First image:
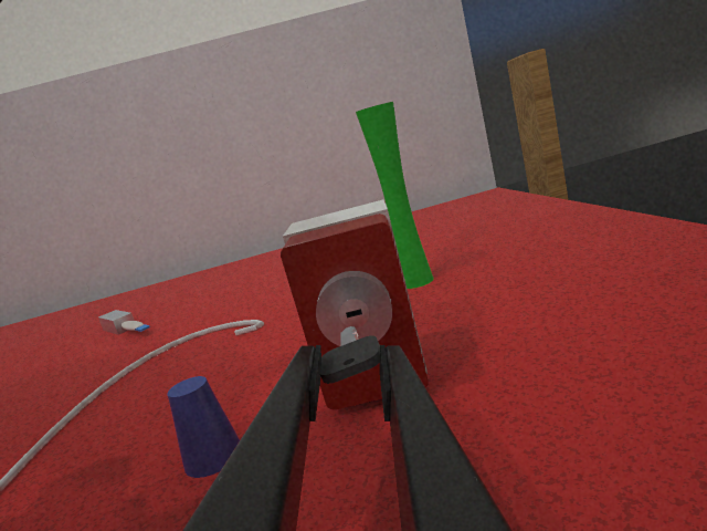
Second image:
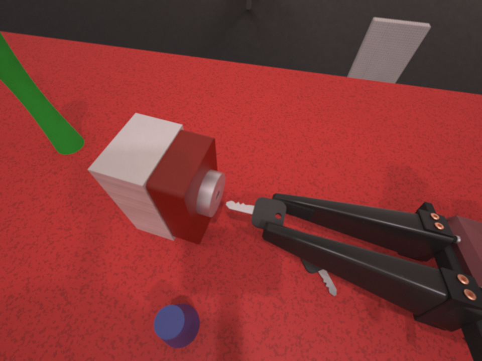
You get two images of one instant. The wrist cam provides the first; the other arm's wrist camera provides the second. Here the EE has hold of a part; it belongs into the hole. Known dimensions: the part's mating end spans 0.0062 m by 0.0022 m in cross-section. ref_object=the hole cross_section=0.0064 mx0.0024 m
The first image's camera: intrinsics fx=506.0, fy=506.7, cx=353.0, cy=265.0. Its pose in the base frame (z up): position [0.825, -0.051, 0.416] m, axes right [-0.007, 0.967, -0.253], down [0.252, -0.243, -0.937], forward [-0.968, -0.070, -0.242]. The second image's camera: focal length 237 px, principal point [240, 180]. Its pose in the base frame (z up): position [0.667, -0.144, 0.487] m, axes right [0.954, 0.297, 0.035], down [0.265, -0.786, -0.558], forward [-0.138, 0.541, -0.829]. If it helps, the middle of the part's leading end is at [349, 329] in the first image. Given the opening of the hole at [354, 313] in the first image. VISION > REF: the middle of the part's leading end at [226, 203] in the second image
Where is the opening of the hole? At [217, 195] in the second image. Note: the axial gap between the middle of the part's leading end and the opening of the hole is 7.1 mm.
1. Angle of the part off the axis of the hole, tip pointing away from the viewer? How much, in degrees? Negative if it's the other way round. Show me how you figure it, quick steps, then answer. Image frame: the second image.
If it were straight, the part would be seen about 80° from end-on
It's seen about 79° from end-on
Its back end leans 80 - 79 = 1° toward the viewer, so its tip points away from the viewer
Answer: 1
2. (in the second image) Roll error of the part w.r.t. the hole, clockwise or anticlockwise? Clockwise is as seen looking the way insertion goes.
anticlockwise
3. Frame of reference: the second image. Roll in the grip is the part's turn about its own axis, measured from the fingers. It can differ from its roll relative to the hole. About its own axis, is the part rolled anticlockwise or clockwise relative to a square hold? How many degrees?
22° anticlockwise
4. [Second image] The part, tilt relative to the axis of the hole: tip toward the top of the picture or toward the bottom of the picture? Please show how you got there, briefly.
Tip at [226, 203]
30 mm back along its center line: [270, 214]
If it were straight, that would be at [269, 216]
The difference has a component of 2.2 px toward the top of the picture
At about 1.53 px/mm, that's 2.2 / 1.53 = 1.4 mm
Its back end leans asin(1.4 / 30) = 3° that way, so its tip points toward the bottom of the picture
Answer: down
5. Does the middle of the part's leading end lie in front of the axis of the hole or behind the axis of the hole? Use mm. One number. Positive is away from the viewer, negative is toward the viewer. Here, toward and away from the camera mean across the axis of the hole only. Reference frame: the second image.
1.9
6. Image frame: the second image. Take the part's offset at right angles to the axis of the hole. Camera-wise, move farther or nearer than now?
Nearer
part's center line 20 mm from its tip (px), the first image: [350, 348]
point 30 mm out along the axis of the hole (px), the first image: [353, 343]
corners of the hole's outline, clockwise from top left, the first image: [345, 312], [361, 308], [362, 314], [347, 318]
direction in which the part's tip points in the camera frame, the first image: [-0.02, -0.21, 0.98]
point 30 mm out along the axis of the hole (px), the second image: [260, 207]
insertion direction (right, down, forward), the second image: [-0.95, -0.27, 0.14]
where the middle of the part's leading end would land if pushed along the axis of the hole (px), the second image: [216, 201]
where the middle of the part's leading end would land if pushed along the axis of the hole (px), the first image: [349, 323]
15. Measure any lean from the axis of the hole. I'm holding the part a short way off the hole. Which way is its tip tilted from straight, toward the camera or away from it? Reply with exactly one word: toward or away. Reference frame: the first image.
away
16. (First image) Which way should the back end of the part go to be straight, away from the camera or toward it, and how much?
Away from the camera, 3 degrees.
